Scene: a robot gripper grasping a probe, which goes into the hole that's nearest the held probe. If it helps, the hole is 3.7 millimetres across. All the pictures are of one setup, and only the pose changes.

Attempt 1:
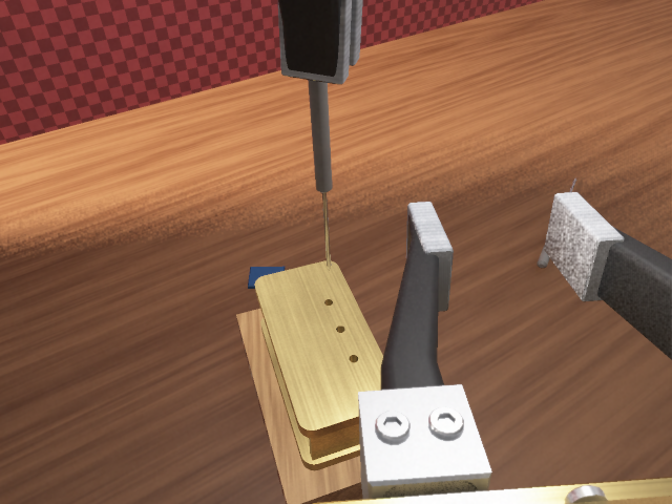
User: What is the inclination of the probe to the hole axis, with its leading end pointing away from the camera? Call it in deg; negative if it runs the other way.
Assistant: -2

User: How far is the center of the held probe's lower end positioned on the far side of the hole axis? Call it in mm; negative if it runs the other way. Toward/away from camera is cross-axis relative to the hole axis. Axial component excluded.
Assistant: +1.0

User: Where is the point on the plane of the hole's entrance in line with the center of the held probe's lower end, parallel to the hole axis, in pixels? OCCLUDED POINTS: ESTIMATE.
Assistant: [329, 300]

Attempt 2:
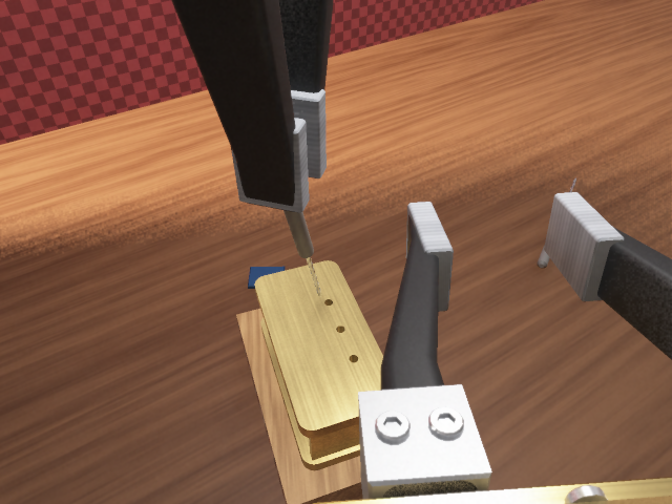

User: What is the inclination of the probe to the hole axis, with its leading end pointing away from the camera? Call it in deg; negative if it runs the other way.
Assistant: +16

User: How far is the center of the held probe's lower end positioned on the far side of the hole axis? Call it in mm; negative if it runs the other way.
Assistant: +2.9

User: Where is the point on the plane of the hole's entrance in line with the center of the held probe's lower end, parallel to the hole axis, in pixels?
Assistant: [320, 297]

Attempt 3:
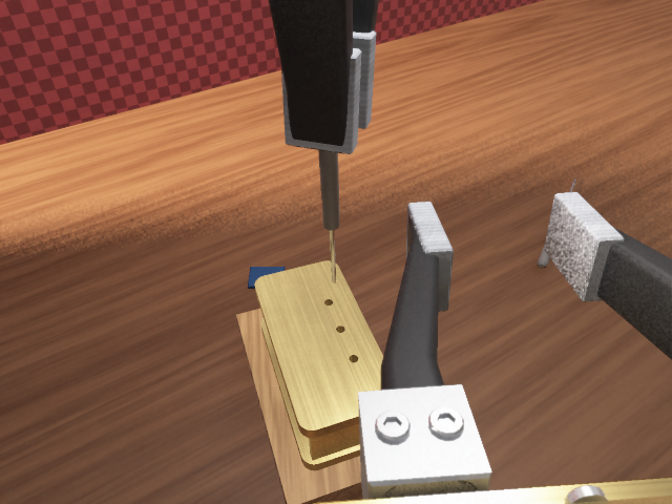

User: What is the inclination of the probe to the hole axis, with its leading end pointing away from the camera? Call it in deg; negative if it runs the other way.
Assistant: +10

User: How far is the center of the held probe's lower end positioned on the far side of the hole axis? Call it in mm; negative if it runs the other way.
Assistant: +0.4

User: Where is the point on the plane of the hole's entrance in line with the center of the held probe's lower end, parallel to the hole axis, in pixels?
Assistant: [334, 301]

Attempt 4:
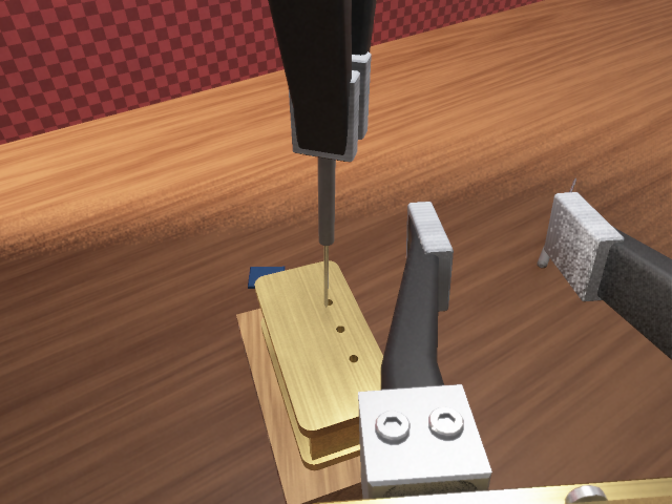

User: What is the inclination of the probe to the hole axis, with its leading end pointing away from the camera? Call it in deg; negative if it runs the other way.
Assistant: +2

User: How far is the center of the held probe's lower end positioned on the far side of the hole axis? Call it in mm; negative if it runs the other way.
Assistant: -3.2

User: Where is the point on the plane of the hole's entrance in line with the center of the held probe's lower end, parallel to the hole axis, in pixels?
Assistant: [326, 308]

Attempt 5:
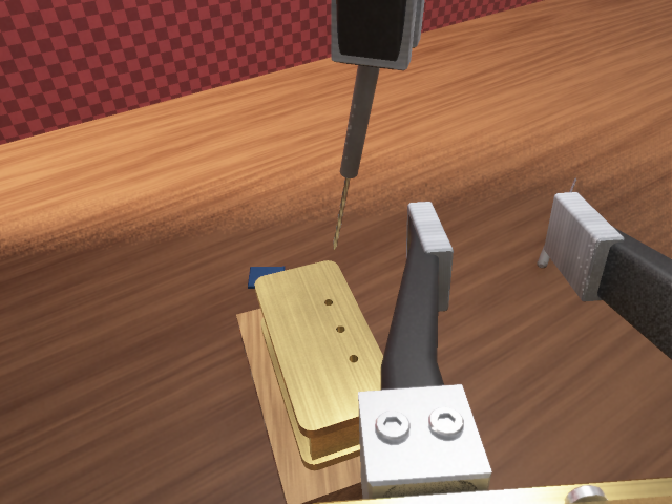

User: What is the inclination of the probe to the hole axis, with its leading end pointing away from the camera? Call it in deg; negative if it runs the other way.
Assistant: +8

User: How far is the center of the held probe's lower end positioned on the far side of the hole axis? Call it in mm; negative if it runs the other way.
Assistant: -2.3

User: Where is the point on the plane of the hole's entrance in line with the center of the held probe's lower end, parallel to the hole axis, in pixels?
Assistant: [334, 306]

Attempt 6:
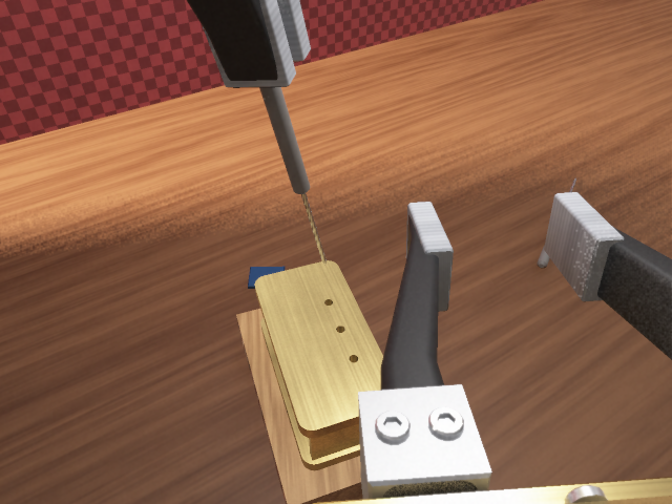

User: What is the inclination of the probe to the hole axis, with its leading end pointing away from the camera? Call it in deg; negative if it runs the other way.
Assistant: +4

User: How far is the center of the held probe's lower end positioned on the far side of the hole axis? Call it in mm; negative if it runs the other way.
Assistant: -3.5

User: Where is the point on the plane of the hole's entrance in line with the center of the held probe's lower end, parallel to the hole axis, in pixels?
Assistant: [326, 308]

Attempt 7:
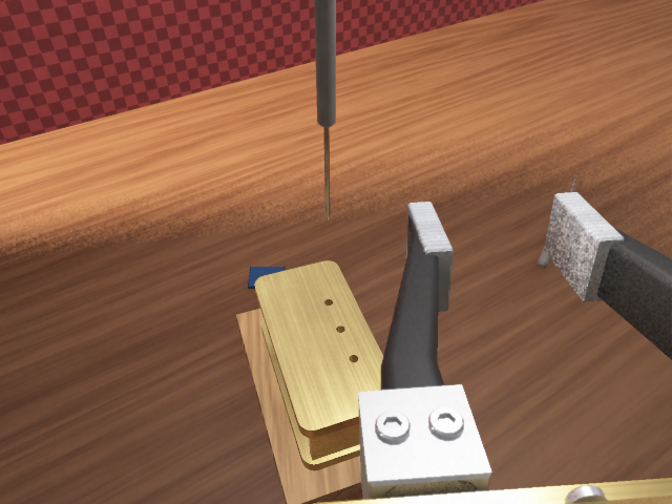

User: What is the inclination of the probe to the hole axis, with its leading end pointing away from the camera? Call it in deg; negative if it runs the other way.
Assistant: 0

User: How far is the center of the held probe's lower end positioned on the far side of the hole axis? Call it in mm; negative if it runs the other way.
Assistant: 0.0

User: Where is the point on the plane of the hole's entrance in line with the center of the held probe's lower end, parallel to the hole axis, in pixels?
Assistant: [328, 302]

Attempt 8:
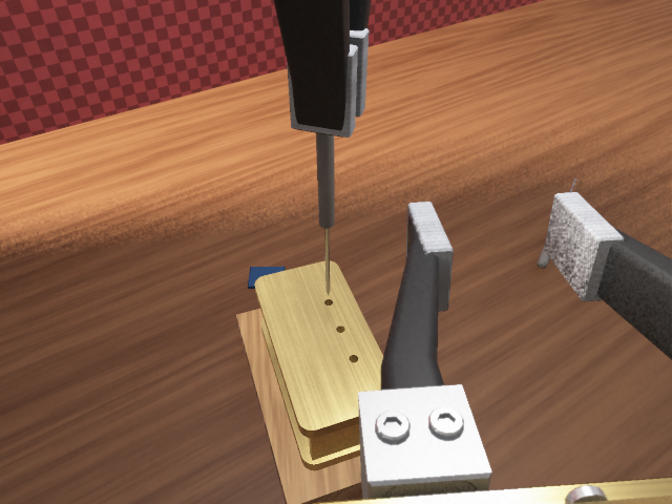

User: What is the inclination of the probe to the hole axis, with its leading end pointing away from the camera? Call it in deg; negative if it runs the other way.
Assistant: 0

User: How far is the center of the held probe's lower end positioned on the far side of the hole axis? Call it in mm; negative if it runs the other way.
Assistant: +0.2

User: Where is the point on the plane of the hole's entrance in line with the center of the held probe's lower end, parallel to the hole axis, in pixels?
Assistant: [328, 302]
